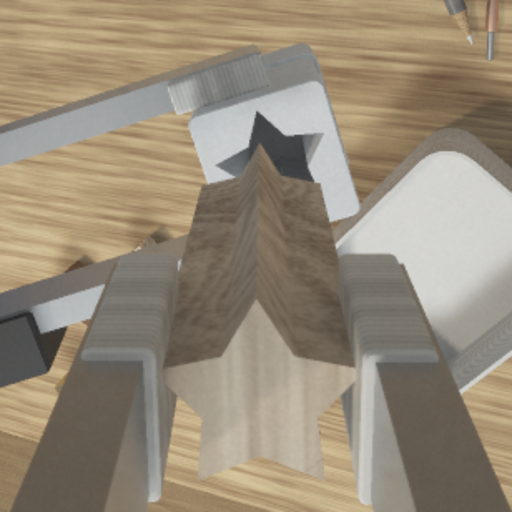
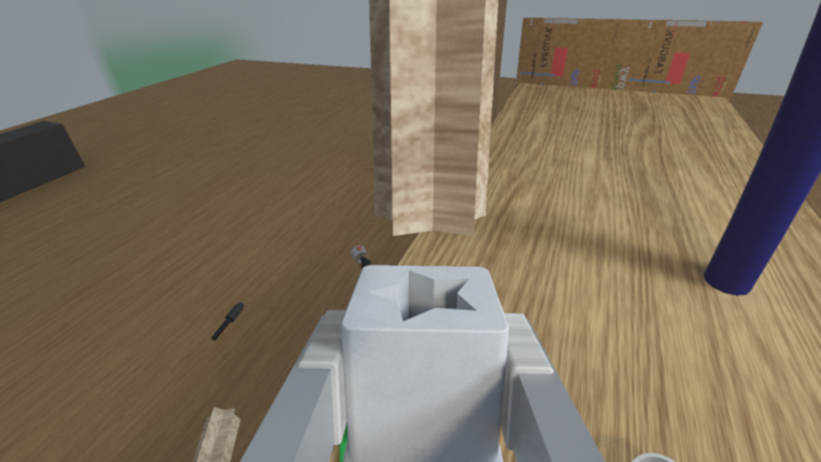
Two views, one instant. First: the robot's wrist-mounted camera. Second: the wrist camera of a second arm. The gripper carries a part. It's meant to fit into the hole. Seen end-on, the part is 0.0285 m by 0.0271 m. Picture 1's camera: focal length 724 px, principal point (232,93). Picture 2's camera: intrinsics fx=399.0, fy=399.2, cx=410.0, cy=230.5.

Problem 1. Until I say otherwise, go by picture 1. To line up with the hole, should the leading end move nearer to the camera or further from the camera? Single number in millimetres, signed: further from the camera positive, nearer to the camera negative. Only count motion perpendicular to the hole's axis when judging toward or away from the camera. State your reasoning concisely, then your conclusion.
Picture 1: leading end at (261,202), hole at (274,166)
Picture 2: leading end at (431,220), hole at (424,292)
Let g be the gap along the axis, d the offset away from picture 1's camera, and s the offset to the right in picture 1
s ≈ -3.6 mm
In picture 1 it looks 8.6 mm out along the axis: 0.29 g + 0.96 d + 0.03 s = 8.6
In picture 2 it looks 17.7 mm out along the axis: 0.89 g - 0.13 d + 0.43 s = 17.7
Solving: g = 22.0 mm, d = 2.4 mm
Final answer: -2.4
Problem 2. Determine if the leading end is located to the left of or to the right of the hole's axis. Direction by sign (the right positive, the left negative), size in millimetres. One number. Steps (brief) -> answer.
Leading end at (261,202), hole at (274,166)
Gap along the axis ≈ 21.8 mm
Pushed straight in, it lands at (261,175)
Its miss has a component of 13.4 px to the left
Scale that way ≈ 3.7 px/mm
Offset = 13.4 / 3.7 = 3.6 mm
Final answer: -3.6
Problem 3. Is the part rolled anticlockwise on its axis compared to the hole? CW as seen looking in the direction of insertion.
No
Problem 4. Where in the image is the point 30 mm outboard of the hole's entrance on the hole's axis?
(276,204)
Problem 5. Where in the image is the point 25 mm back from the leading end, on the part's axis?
(260,243)
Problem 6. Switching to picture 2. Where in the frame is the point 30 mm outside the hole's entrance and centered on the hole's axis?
(425,184)
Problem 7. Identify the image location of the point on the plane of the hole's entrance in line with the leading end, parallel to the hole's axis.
(429,299)
